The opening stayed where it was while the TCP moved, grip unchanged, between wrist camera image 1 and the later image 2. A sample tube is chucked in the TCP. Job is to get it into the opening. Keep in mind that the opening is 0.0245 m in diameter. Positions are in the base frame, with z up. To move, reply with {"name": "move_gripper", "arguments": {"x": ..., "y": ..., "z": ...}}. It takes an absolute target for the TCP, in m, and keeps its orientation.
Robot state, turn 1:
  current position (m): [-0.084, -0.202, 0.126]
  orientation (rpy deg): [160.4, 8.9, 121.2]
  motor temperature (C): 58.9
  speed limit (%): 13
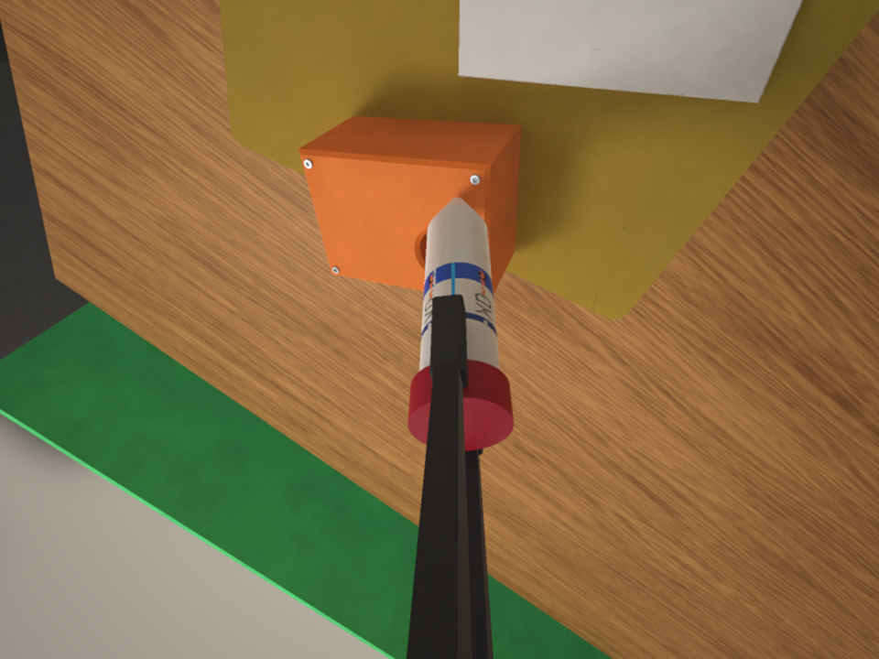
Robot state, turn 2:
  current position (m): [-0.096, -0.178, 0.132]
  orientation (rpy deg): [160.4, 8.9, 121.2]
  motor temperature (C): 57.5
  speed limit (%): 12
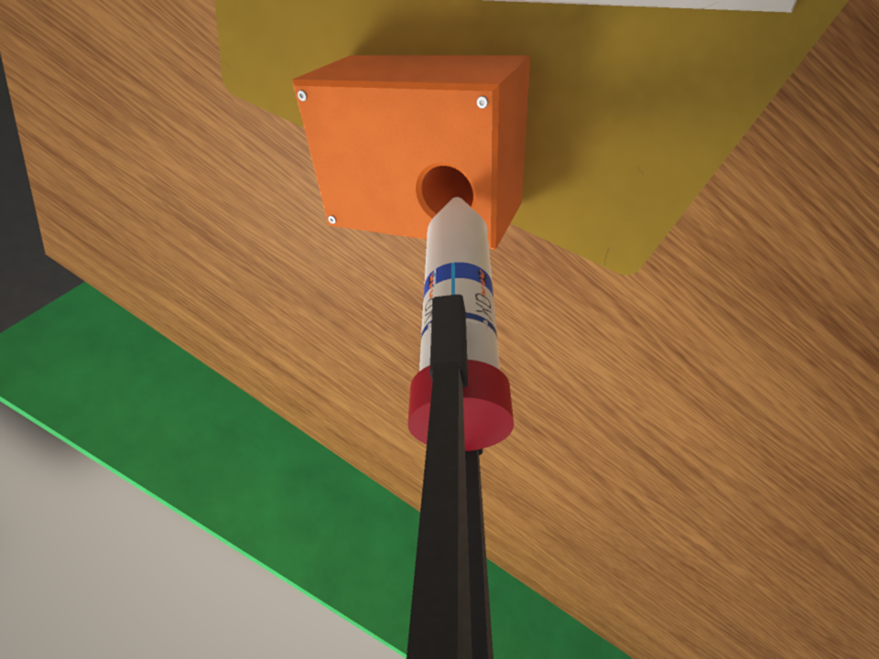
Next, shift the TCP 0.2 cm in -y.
{"name": "move_gripper", "arguments": {"x": -0.096, "y": -0.180, "z": 0.132}}
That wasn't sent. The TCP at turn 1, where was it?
[-0.084, -0.202, 0.126]
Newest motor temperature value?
57.5 C
